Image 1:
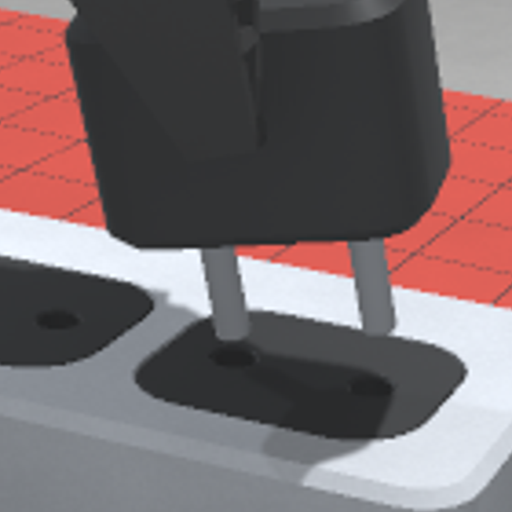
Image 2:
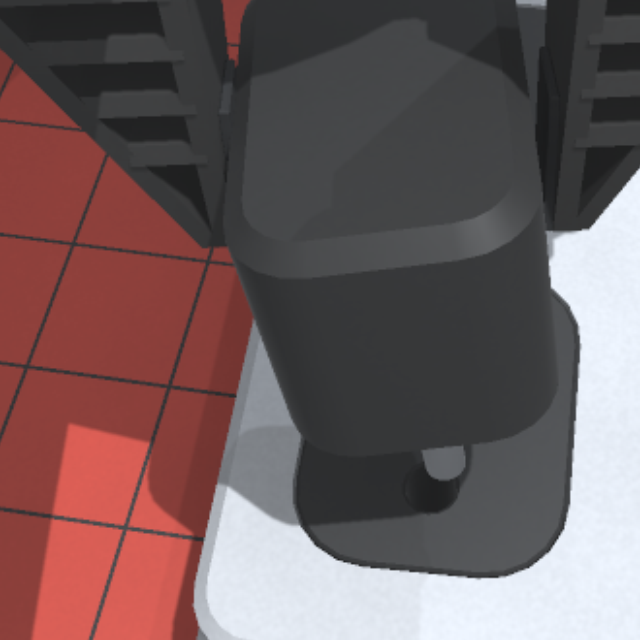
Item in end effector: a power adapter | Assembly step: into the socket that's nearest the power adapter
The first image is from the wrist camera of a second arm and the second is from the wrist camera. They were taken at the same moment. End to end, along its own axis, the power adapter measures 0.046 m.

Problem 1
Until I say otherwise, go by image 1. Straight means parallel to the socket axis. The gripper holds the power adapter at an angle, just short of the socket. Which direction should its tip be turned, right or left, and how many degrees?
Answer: Left, 10.9 degrees
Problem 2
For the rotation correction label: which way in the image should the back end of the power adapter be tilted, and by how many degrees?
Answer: Right, 10.9°
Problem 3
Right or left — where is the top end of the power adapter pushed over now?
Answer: It is pushed over to the left.
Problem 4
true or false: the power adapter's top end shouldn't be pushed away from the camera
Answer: false
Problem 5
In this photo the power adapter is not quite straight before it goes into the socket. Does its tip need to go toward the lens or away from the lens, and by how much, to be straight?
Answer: Toward the lens, 2.4°
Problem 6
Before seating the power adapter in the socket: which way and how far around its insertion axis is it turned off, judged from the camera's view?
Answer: counterclockwise 10.2°
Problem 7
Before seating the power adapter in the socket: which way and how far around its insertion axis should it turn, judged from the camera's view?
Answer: clockwise 10.2°
